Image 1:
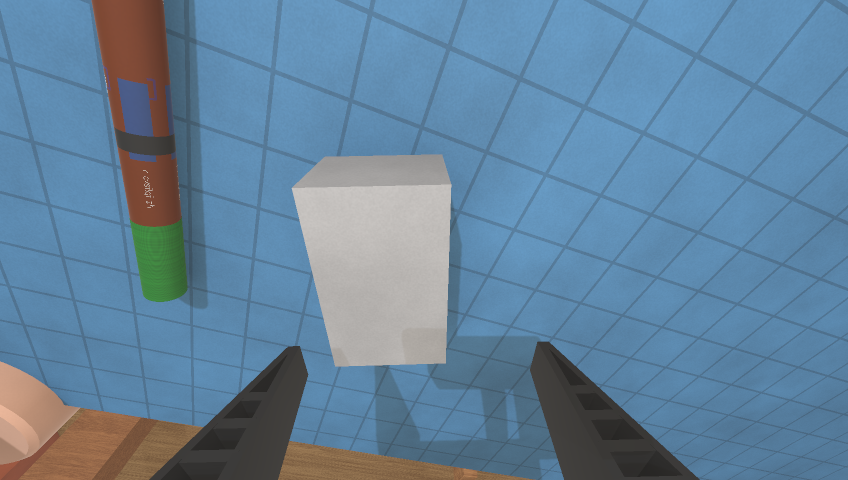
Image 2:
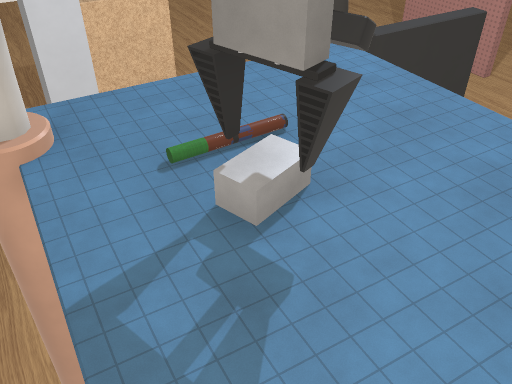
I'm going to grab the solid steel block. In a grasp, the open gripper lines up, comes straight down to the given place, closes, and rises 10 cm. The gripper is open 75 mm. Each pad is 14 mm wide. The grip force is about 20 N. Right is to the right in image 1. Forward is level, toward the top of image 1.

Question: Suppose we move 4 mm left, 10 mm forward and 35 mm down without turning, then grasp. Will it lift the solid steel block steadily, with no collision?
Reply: Yes.

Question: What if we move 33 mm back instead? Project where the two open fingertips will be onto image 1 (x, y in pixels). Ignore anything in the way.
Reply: [321, 419] and [517, 415]

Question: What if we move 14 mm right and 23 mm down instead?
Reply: [359, 311] and [549, 308]

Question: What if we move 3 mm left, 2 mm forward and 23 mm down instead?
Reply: [315, 308] and [507, 305]

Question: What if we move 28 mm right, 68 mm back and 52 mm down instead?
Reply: [402, 362] and [529, 360]

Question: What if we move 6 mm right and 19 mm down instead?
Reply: [337, 318] and [532, 315]

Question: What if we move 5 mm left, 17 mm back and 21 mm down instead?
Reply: [315, 345] and [496, 341]

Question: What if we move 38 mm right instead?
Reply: [422, 358] and [648, 354]
